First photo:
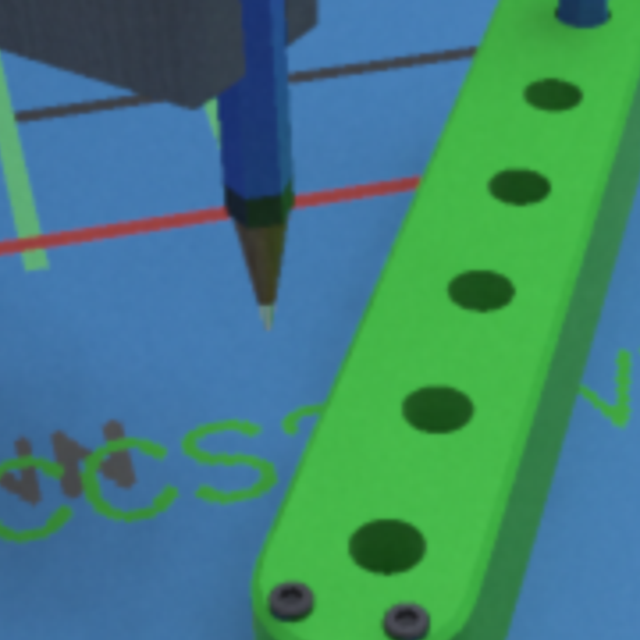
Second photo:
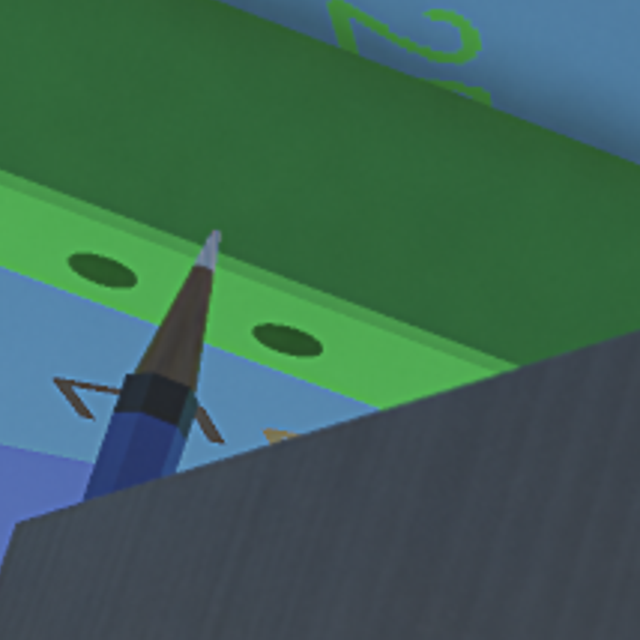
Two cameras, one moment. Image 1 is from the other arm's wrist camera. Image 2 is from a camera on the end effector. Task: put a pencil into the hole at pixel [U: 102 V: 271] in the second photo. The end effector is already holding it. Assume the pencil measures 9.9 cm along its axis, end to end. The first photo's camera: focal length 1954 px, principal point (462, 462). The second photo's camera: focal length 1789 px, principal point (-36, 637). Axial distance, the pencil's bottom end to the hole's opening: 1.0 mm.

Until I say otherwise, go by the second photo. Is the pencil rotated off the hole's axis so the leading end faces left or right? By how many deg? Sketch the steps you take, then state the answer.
Leading end at (216, 231)
20 mm back along its center line: (150, 424)
If it were straight, that would be at (152, 425)
The difference has a component of 1.8 px left
At about 10.85 px/mm, that's 1.8 / 10.85 = 0.2 mm
Its back end leans asin(0.2 / 20) = 1° that way, so its leading end points right
=> 1 deg right
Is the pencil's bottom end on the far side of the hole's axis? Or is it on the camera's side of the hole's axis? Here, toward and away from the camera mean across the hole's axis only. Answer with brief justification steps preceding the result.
The second photo: leading end at (216, 231), hole at (102, 271)
The first photo: leading end at (268, 328), hole at (437, 409)
Let g be the gap along the axis, d the offset away from the second photo's camera, and s the offset to the right in the second photo
s ≈ 9.5 mm
In the second photo it looks -6.8 mm out along the axis: 0.93 g + 0.38 d - 0.01 s = -6.8
In the first photo it looks -18.9 mm across the axis (right is positive): 0.99 d + 0.13 s = -18.9
Solving: g = 1.1 mm, d = -20.3 mm
=> camera's side
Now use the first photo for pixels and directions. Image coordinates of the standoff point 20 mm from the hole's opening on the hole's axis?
(439, 260)
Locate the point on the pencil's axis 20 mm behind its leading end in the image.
(258, 180)
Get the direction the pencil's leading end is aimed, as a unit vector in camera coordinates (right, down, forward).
[-0.02, 0.72, 0.69]
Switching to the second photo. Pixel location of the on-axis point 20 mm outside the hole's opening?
(43, 443)
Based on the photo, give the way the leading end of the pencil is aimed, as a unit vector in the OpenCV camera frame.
[0.33, -0.93, 0.17]
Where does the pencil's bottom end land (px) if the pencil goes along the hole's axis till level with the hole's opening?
(219, 222)
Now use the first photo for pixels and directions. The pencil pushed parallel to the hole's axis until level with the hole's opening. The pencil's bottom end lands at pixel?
(268, 335)
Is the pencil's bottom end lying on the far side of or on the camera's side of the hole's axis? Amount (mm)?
13.1 mm to the far side
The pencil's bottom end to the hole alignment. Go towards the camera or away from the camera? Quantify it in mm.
13.1 mm towards
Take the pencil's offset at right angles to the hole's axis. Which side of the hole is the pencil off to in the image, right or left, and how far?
Left, 18.2 mm
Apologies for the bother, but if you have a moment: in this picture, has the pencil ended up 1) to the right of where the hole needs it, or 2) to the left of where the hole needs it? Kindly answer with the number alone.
2
